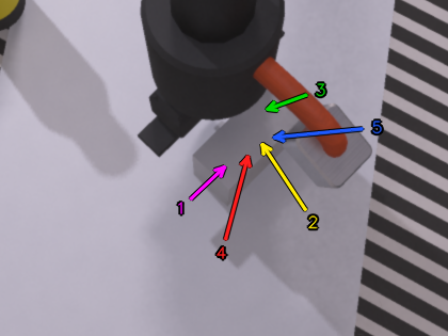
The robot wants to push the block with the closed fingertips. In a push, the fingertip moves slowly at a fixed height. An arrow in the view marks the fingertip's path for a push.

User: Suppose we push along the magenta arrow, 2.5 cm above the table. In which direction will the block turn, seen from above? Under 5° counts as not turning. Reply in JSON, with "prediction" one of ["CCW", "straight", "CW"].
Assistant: {"prediction": "straight"}
